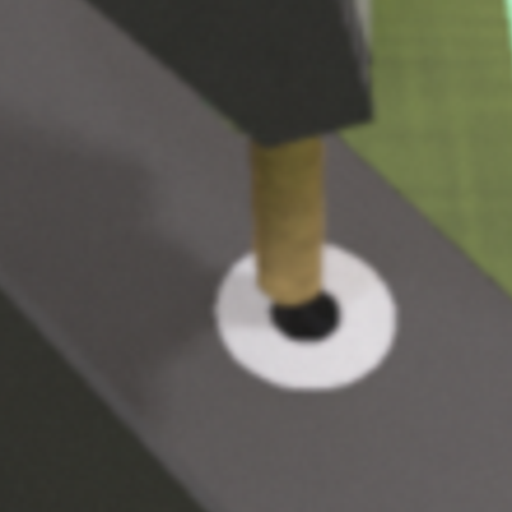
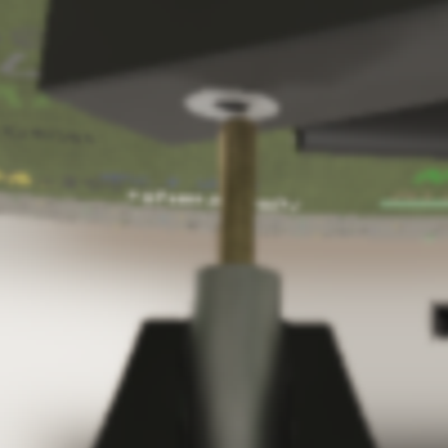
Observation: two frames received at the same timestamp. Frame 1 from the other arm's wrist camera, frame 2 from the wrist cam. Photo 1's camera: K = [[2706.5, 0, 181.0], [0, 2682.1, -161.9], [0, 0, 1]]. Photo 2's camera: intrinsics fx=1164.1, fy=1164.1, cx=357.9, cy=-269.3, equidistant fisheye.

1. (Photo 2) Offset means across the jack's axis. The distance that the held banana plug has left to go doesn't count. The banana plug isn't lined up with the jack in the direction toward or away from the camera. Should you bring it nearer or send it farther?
Farther

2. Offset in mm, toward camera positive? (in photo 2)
1.0 mm

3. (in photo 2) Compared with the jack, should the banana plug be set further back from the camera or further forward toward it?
Further back

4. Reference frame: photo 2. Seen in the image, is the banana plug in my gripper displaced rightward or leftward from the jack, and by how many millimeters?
Rightward, 0.9 mm

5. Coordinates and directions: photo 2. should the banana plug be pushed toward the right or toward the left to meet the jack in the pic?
toward the left

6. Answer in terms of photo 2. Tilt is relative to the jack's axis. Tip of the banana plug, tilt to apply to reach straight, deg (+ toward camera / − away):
6°

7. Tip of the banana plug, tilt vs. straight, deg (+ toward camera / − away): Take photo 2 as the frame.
-6°
